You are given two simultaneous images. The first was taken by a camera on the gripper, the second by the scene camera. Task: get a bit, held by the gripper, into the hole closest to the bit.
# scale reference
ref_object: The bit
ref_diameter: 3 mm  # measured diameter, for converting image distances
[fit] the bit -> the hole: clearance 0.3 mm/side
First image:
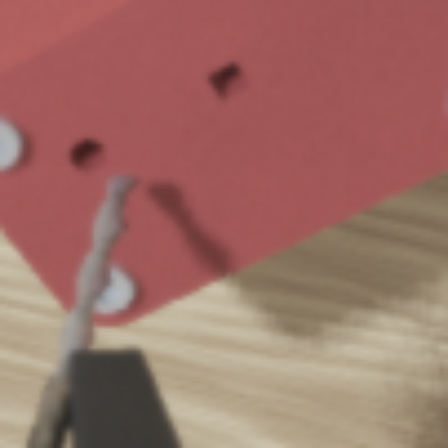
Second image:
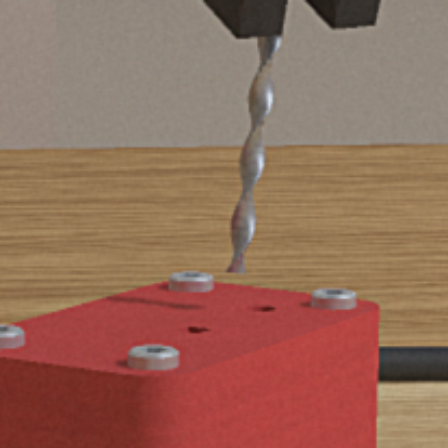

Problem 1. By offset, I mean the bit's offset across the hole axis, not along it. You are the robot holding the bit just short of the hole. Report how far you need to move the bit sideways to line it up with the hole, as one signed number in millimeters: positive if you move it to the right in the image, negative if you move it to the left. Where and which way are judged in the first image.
-3.5 mm
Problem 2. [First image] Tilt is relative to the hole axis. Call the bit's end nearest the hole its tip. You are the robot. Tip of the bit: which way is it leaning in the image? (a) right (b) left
a
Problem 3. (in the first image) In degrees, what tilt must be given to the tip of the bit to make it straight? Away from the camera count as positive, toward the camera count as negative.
+3°
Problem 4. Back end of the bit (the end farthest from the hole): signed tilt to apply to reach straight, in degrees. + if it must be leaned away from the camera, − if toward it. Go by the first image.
-3°
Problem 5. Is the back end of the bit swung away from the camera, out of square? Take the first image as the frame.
Yes
